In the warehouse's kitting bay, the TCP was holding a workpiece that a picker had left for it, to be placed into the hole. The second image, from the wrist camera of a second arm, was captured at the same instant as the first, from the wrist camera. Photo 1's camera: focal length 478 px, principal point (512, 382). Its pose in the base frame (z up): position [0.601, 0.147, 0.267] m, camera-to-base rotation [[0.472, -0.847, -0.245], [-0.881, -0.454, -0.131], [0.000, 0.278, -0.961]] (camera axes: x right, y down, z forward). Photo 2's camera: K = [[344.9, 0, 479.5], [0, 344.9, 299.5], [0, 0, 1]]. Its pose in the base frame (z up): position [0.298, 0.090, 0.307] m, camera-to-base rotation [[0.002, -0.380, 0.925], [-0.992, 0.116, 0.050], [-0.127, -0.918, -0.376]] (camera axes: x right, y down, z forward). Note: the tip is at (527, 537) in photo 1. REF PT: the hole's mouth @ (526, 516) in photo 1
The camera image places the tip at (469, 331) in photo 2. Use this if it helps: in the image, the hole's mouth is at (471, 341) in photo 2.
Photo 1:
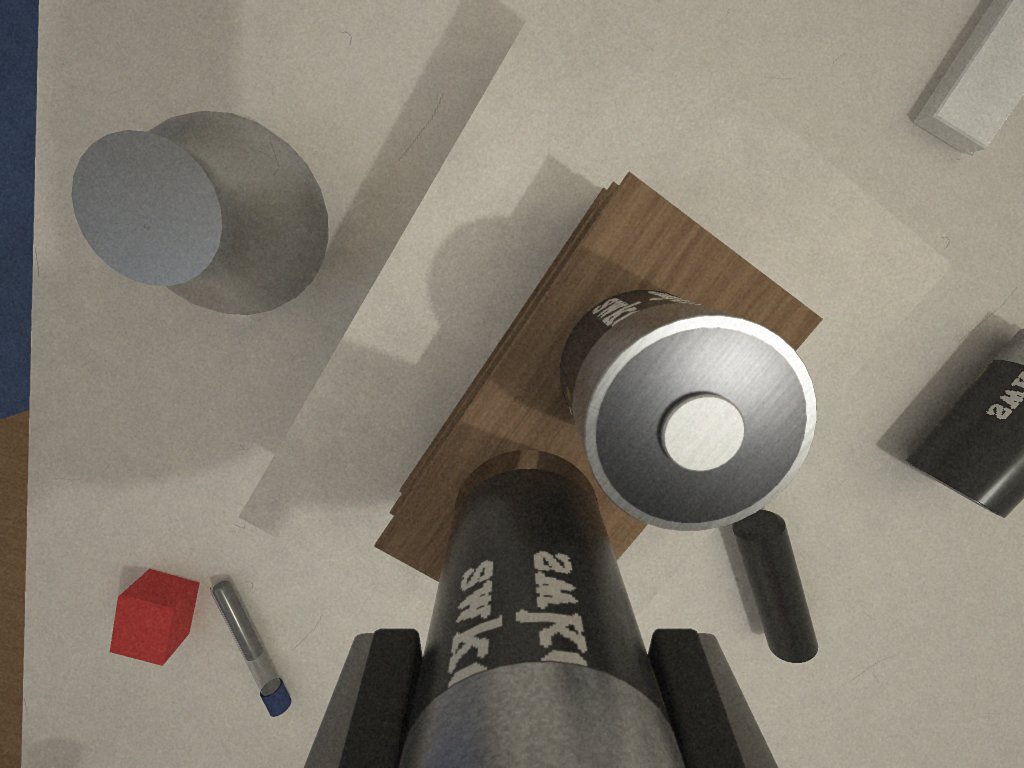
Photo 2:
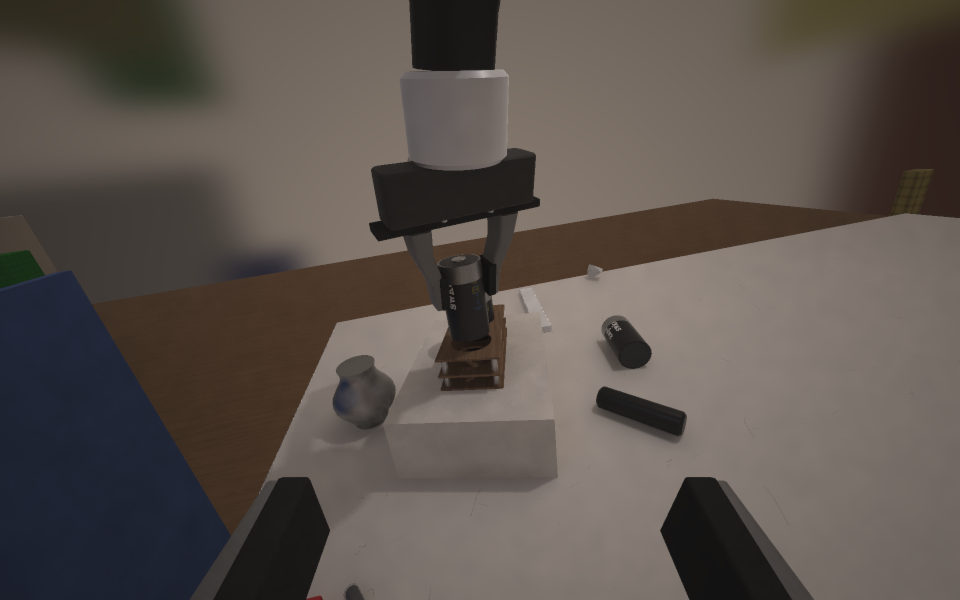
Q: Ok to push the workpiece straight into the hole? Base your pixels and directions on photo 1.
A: Yes. It's lined up and straight, so push it straight in.
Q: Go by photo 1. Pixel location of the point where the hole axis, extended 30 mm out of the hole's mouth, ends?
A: (531, 612)
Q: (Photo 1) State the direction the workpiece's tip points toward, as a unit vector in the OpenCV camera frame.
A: [0.00, -0.28, 0.96]
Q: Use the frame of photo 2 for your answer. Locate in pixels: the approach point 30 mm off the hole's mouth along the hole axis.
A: (466, 308)
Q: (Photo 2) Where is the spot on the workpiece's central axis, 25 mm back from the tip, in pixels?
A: (465, 304)
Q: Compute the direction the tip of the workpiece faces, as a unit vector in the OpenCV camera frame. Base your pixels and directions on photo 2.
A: [0.13, 0.92, 0.38]
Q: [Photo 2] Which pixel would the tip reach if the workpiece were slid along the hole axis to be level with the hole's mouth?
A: (471, 341)
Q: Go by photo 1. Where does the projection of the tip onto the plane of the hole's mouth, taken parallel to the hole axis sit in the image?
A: (526, 516)
